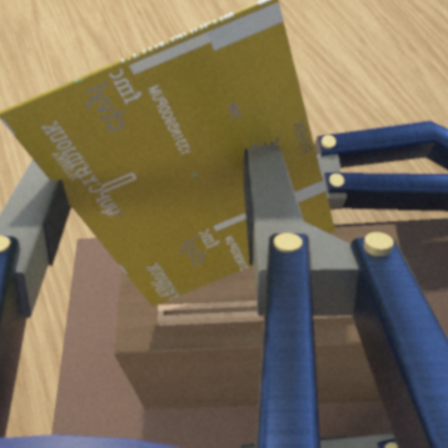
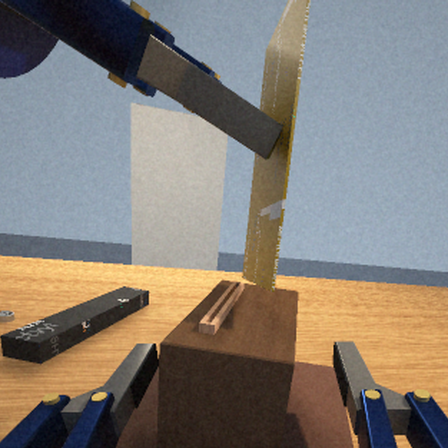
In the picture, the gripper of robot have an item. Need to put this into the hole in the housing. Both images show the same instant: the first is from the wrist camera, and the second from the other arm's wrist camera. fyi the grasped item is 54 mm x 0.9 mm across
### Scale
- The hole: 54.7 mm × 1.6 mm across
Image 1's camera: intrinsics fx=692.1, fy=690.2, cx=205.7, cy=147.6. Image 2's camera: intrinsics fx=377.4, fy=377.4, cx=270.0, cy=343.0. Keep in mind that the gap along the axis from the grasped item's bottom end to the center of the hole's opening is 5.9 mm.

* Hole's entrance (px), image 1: (263, 308)
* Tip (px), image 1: (243, 268)
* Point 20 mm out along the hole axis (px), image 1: (259, 273)
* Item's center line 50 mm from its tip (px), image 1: (192, 167)
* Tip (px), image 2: (255, 283)
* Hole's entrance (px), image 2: (226, 298)
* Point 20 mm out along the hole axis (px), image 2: (231, 241)
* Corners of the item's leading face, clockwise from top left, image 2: (242, 278), (244, 278), (273, 291), (270, 291)
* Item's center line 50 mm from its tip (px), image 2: (272, 133)
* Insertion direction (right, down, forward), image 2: [-0.13, 0.92, 0.37]
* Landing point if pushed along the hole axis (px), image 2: (253, 299)
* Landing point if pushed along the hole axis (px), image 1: (245, 278)
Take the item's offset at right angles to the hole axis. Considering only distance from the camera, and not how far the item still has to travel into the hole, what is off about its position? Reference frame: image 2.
It is too far from the camera
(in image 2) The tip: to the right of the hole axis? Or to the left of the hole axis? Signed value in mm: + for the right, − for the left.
9.7
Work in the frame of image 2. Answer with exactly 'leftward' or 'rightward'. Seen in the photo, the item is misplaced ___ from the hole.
rightward
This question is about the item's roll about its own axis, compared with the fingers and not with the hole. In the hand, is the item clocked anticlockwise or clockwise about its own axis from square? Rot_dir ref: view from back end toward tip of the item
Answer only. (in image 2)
Anticlockwise
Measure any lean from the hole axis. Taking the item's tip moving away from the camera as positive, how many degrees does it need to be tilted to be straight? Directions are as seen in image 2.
9°
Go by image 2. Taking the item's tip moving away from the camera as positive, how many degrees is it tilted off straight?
-9°
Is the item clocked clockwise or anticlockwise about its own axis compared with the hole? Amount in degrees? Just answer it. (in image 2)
Anticlockwise, 17°
